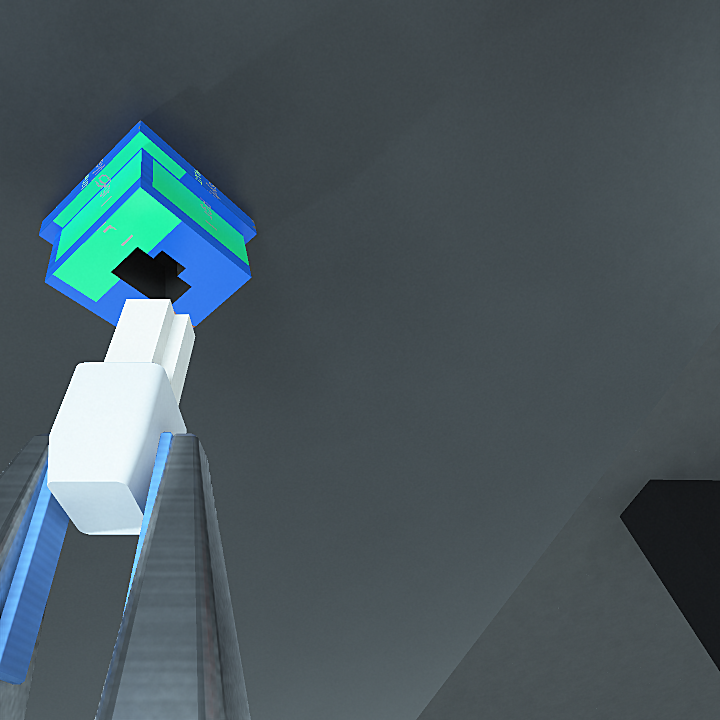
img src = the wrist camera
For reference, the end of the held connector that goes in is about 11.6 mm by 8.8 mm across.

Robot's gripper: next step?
Swing the held connector's tail end 11.9° right and 10.0° towards the camera, pivoting on its tip. Roll it 37.3° counterclockwise, as seen from its tail end. Move the held connector 0.0009 m left and 0.0006 m away from the camera. Then push it straight in.
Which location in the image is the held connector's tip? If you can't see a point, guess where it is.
[157, 324]
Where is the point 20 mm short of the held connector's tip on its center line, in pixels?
[127, 426]
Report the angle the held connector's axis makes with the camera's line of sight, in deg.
47.7
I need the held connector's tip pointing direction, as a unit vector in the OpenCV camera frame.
[0.00, -0.75, 0.66]
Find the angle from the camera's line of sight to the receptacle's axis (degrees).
32.8
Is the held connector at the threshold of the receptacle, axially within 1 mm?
no
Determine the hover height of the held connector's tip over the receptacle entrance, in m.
0.0141
